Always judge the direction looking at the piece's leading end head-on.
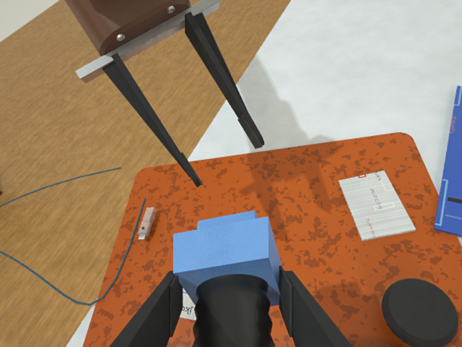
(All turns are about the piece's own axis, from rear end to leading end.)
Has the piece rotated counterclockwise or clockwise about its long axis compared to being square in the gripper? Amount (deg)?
Clockwise, 15°
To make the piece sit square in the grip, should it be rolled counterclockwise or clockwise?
Counterclockwise
